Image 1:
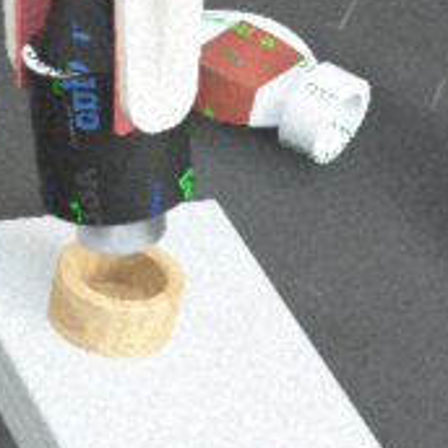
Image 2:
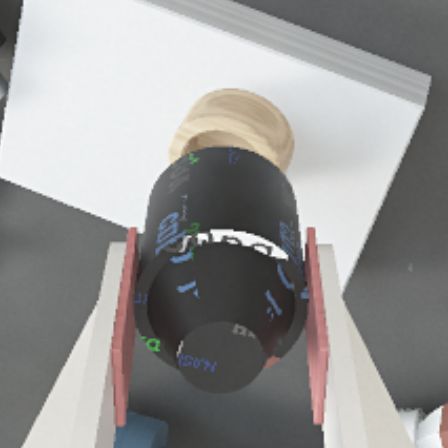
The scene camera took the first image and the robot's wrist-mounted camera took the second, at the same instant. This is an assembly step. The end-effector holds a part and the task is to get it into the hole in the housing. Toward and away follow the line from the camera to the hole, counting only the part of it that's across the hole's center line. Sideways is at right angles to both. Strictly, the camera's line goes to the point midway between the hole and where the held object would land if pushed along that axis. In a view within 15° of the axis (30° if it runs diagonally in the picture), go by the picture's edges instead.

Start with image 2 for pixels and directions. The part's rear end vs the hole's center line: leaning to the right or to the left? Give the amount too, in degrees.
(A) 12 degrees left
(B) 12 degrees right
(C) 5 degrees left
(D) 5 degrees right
B
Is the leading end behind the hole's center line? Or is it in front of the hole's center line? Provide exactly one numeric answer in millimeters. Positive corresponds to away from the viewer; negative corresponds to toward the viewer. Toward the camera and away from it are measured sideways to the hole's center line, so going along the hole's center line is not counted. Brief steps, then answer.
Image 2: leading end at (222, 189), hole at (223, 168)
Image 1: leading end at (121, 234), hole at (121, 270)
Let g be the gap along the axis, d the offset away from image 2's camera, and s the offset to the right in image 2
s ≈ 1.8 mm
In image 2 it looks 3.8 mm out along the axis: 0.63 g + 0.78 d - 0.01 s = 3.8
In image 1 it looks -1.6 mm across the axis (right is positive): 0.92 d - 0.4 s = -1.6
Solving: g = 7.2 mm, d = -1.0 mm
So: -1.0
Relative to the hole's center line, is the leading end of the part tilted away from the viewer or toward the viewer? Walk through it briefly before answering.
Leading end at (222, 189)
50 mm back along its center line: (220, 349)
If it were straight, that would be at (129, 379)
The difference has a component of 54.4 px toward the viewer
At about 4.53 px/mm, that's 54.4 / 4.53 = 12.0 mm
Its rear end leans asin(12.0 / 50) = 14° that way, so its leading end points away from the viewer
So: Away
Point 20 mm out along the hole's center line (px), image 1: (143, 184)
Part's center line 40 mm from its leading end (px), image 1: (100, 38)
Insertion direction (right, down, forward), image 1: [-0.07, 0.73, 0.68]
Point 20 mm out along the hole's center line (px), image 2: (192, 229)
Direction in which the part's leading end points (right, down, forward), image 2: [-0.05, -0.36, 0.93]
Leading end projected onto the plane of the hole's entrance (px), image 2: (233, 168)
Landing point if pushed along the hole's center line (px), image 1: (114, 265)
